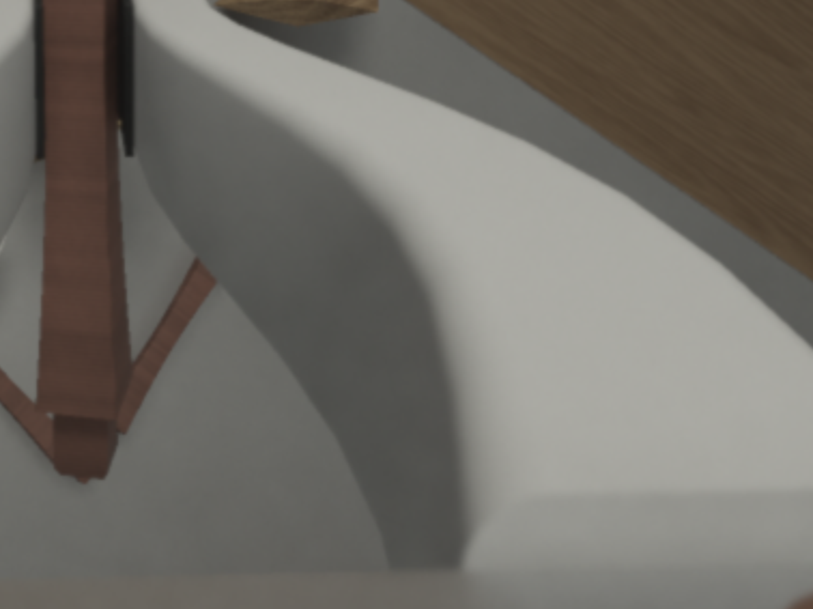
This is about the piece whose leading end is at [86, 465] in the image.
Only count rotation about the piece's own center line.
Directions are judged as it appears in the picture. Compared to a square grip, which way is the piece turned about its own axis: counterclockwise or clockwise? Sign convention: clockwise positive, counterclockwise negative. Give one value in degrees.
+14
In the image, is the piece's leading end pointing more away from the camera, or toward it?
away
